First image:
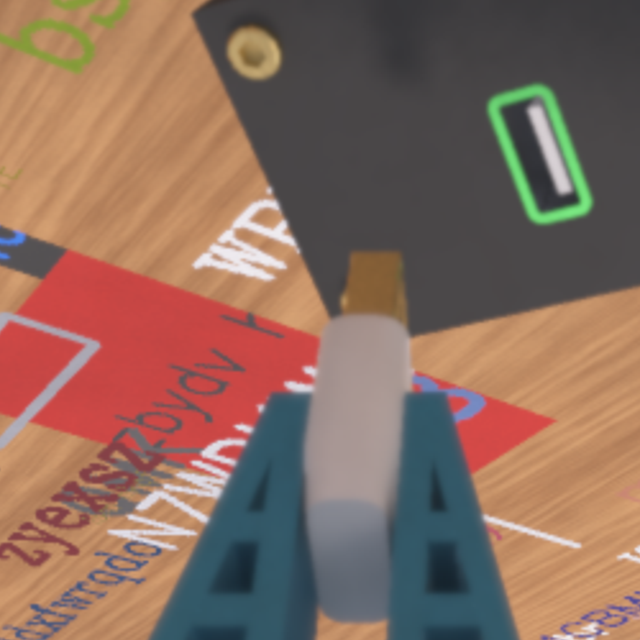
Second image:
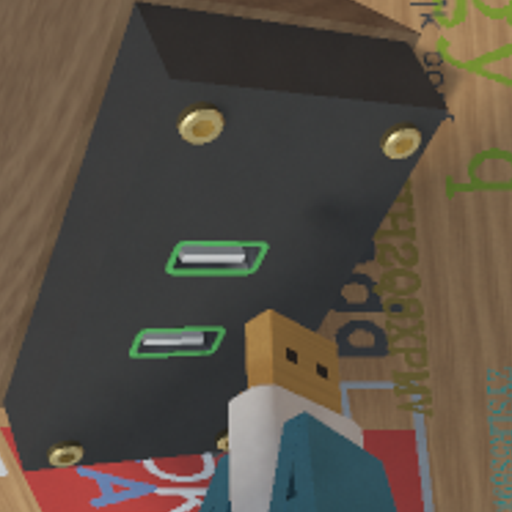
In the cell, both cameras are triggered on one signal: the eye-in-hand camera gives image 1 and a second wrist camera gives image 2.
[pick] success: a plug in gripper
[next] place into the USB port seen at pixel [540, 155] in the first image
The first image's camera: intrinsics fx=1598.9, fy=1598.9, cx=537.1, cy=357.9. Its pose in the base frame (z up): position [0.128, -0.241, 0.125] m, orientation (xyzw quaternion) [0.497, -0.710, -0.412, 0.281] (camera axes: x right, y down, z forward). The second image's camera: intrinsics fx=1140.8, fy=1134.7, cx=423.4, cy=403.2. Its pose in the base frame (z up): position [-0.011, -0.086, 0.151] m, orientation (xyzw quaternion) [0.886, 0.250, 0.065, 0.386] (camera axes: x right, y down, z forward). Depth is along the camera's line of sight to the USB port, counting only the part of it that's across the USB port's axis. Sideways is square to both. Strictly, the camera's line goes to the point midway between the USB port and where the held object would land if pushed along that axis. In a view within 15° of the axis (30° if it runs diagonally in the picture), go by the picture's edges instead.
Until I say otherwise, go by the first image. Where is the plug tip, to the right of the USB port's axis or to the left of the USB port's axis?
left

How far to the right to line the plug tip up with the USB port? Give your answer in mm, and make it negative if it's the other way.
6.0

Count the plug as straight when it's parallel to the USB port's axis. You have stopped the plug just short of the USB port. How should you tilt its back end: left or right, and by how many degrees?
Left, 17°

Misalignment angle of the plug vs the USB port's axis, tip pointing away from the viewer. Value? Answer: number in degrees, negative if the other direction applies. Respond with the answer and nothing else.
-5

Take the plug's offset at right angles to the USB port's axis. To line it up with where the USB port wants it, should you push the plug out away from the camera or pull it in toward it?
Pull in

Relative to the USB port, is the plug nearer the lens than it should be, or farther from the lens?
Farther

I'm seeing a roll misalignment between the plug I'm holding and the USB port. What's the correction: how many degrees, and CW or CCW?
22° CCW

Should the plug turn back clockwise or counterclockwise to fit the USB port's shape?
counterclockwise

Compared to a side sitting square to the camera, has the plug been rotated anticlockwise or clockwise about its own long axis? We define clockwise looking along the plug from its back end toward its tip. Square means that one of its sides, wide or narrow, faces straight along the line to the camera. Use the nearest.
anticlockwise
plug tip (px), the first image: (381,300)
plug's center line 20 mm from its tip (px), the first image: (363,456)
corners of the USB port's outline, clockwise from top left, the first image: (496,105), (542,93), (583,204), (538,215)
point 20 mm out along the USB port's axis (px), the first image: (492,241)
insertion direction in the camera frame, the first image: [0.22, -0.50, 0.84]
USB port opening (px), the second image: (217,257)
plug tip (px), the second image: (291,333)
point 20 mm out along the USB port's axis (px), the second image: (264,367)
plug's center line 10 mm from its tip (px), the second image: (296,401)
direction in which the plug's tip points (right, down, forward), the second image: [-0.11, -0.86, 0.50]
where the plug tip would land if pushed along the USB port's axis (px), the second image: (232,201)
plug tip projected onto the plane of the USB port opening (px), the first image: (448,196)

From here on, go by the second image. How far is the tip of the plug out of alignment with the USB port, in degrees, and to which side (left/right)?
17 degrees, right

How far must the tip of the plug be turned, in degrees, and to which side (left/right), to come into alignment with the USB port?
17 degrees, left
